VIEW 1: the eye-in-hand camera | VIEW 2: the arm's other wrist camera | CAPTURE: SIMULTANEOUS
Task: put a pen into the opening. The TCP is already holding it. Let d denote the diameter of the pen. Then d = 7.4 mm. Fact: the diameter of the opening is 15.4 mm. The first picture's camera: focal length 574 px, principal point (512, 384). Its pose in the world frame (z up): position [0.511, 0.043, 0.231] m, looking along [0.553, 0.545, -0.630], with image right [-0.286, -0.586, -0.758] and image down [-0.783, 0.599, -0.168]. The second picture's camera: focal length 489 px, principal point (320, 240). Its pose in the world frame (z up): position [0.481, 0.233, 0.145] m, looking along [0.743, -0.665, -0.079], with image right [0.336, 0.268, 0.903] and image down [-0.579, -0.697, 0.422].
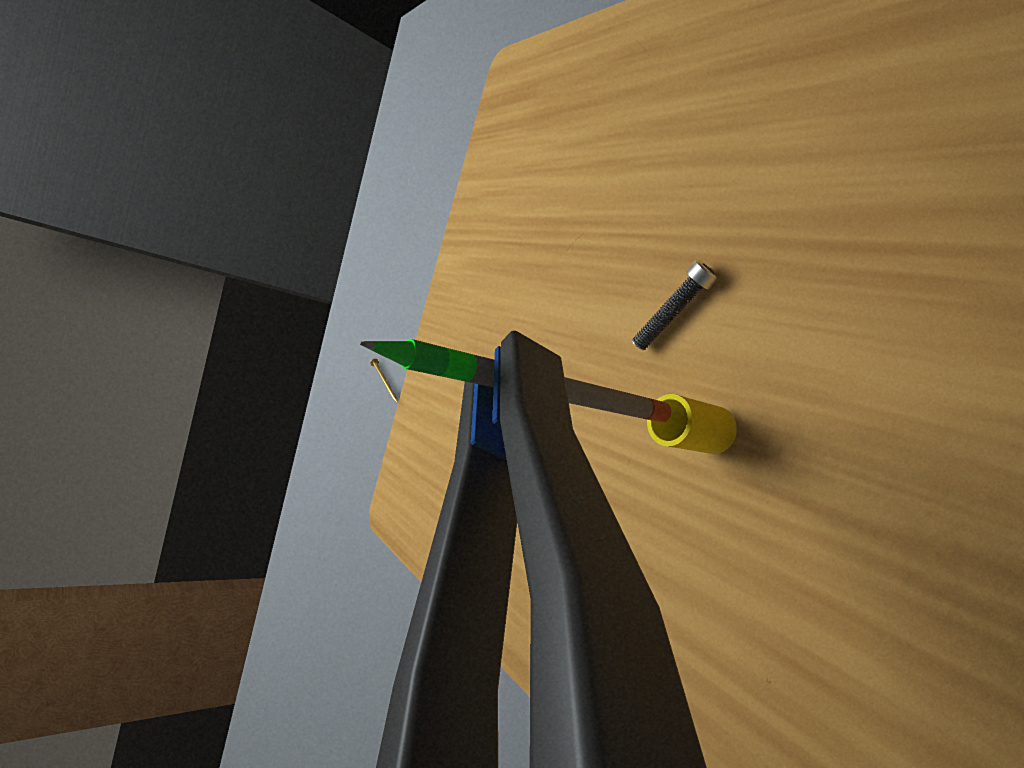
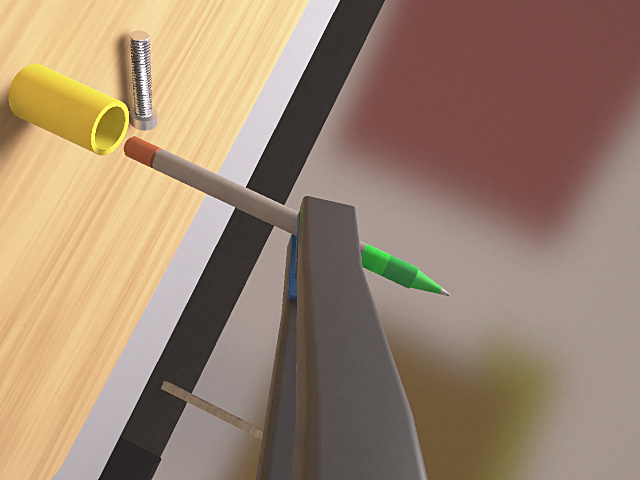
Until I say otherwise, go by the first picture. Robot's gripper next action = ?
It's lined up and straight, so push it straight in.
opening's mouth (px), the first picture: (668, 419)
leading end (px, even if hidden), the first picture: (664, 412)
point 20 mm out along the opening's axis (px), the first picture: (634, 412)
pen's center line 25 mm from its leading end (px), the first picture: (619, 402)
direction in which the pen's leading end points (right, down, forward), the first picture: [0.76, 0.17, 0.63]
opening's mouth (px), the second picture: (110, 128)
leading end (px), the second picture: (128, 145)
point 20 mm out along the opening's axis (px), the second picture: (163, 153)
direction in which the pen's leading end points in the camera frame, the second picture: [-0.90, -0.42, 0.08]
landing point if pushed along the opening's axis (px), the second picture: (110, 136)
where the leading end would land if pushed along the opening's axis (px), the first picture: (675, 415)
